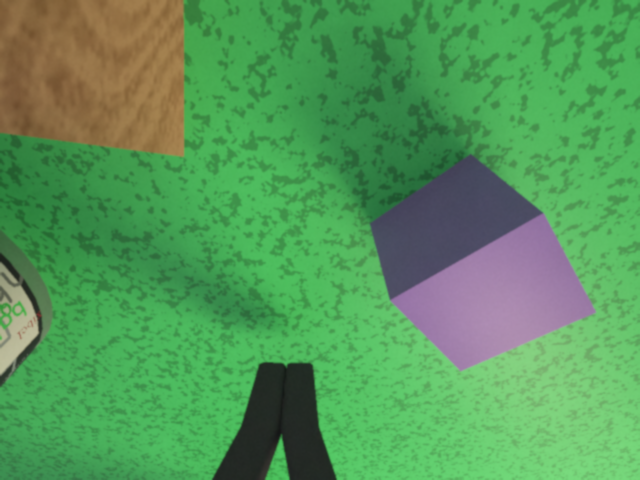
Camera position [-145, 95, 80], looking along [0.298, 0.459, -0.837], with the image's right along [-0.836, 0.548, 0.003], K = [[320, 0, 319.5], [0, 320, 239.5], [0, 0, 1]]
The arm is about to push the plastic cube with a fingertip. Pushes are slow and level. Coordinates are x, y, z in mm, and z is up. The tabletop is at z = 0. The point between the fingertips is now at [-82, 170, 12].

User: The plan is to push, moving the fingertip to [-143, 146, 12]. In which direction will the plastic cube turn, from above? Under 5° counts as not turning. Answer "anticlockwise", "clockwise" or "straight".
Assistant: clockwise

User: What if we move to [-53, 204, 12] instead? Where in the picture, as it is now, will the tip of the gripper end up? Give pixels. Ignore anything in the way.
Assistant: [277, 436]

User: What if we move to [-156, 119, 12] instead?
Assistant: [429, 120]

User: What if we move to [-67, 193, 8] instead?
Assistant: [290, 404]

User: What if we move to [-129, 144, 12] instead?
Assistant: [371, 261]
